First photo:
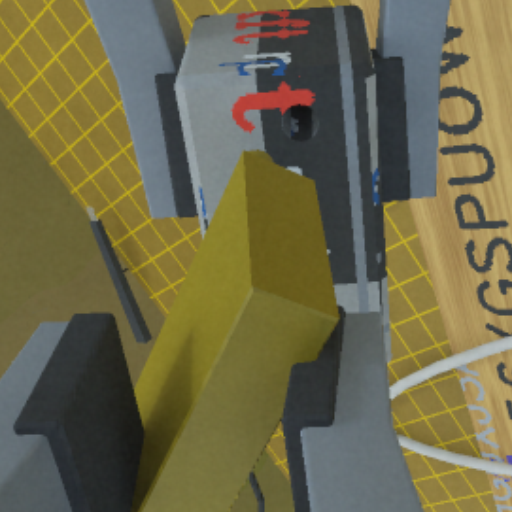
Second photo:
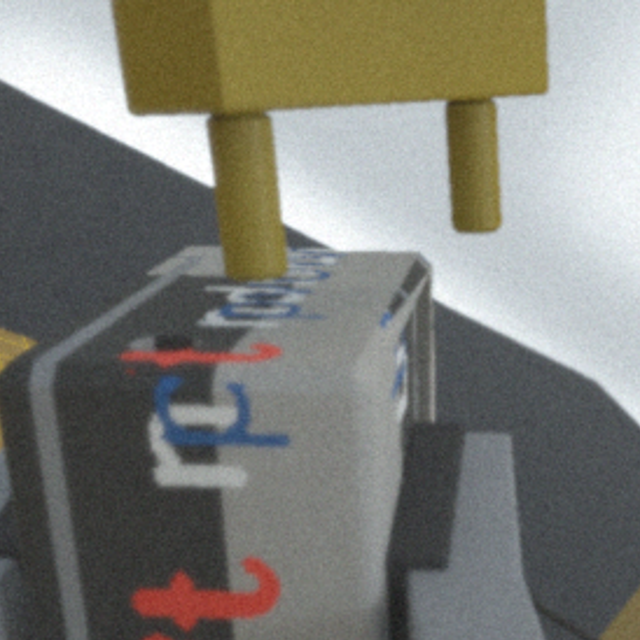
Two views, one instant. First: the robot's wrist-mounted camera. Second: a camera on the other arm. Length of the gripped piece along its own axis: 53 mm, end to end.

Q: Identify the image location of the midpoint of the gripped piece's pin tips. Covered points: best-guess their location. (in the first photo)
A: (215, 252)

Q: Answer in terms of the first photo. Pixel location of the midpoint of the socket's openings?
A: (310, 222)

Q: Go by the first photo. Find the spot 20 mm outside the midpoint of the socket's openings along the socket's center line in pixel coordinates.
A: (312, 275)

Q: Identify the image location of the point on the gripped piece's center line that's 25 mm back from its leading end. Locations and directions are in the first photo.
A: (215, 333)

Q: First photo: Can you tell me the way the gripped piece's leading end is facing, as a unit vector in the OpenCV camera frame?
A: [-0.15, -0.64, 0.76]

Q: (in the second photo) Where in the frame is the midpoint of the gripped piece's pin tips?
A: (379, 252)

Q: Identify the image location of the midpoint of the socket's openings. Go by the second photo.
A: (215, 301)

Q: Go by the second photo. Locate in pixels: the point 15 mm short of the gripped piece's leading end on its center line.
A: (366, 97)

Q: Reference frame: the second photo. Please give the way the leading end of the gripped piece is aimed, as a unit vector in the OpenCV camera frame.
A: [0.04, 0.93, 0.37]

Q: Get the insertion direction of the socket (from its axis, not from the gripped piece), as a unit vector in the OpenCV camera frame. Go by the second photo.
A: [-0.02, 0.91, 0.41]

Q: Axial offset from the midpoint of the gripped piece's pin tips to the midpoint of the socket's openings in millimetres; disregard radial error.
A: 5 mm

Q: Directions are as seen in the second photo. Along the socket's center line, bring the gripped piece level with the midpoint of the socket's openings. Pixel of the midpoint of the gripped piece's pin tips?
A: (380, 301)

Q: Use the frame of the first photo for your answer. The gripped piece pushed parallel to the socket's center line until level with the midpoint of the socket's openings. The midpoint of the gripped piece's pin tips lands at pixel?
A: (217, 239)

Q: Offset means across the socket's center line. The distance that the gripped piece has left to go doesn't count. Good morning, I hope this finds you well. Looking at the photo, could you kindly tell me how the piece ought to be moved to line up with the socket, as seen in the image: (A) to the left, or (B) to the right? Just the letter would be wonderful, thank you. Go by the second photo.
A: A

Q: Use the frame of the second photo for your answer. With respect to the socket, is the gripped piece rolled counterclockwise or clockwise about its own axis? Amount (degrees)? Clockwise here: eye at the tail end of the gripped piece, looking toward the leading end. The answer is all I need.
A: Clockwise, 31.0°

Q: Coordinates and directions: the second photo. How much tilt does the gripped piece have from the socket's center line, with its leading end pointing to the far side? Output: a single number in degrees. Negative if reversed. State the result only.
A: -3.5

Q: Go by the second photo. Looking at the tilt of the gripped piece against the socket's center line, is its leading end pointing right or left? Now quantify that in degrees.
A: Right, 2.9°

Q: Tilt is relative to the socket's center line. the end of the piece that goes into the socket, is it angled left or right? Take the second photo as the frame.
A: right

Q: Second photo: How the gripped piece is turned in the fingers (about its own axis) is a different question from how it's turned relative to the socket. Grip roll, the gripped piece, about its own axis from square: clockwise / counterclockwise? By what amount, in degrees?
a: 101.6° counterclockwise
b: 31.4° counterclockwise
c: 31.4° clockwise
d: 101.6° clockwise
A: c
